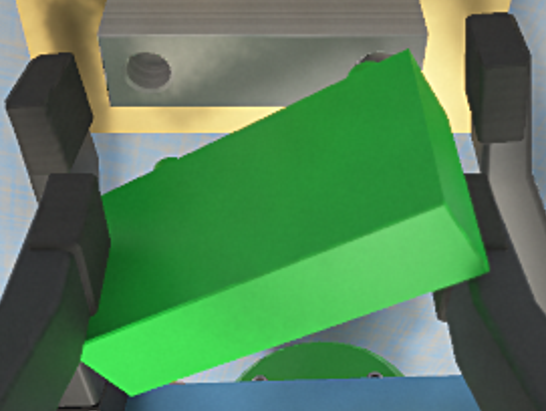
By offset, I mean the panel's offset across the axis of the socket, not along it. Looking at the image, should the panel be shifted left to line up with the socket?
Yes
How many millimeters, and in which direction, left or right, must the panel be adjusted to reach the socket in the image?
0.6 mm, left
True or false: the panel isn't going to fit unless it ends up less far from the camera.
True
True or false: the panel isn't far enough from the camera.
False
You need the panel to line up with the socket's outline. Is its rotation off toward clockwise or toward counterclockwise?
It's off toward counterclockwise.
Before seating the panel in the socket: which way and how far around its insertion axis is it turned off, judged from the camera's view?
counterclockwise 31.6°
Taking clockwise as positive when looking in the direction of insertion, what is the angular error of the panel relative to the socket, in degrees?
-31.6°
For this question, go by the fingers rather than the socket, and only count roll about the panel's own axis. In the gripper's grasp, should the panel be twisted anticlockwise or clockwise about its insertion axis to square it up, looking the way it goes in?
Clockwise
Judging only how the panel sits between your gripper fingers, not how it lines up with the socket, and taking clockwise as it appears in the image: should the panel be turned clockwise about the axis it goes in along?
Yes
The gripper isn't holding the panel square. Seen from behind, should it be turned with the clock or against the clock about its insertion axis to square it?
It should be turned with the clock.
